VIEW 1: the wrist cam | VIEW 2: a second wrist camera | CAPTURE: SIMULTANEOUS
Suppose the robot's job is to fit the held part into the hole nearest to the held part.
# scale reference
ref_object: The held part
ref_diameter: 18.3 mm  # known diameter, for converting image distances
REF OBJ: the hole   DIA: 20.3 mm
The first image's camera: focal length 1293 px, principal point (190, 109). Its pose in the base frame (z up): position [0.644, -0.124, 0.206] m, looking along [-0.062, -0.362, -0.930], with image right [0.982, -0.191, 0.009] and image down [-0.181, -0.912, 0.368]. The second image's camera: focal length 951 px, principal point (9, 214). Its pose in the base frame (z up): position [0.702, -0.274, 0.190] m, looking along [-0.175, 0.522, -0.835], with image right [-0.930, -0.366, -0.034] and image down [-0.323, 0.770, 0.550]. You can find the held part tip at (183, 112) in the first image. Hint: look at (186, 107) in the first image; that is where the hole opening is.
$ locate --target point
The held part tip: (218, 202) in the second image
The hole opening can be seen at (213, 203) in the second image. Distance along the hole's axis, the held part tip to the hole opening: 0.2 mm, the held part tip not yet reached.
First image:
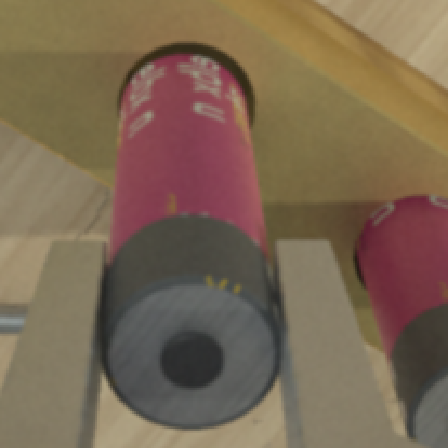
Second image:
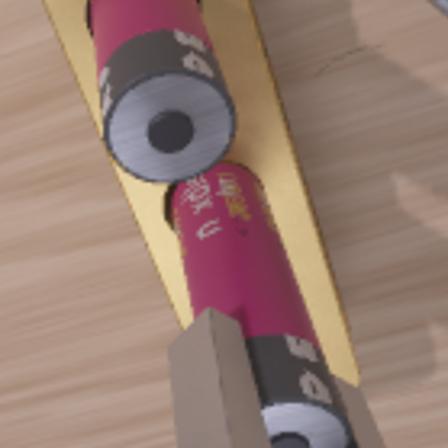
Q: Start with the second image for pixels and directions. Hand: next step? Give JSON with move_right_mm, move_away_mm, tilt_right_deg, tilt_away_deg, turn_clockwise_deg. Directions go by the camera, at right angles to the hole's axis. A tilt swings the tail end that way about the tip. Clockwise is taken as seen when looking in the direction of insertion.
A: {"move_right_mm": -0.9, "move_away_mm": 0.1, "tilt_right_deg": 0, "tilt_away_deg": 1, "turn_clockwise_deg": 0}
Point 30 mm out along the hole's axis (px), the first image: (188, 194)
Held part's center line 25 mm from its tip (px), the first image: (185, 185)
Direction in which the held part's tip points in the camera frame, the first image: [-0.02, -0.37, 0.93]
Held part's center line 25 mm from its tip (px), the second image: (238, 277)
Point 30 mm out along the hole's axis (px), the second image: (238, 296)
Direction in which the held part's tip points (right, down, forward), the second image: [0.04, -0.54, 0.84]
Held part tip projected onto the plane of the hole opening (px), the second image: (217, 202)
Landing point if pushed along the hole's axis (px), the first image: (183, 111)
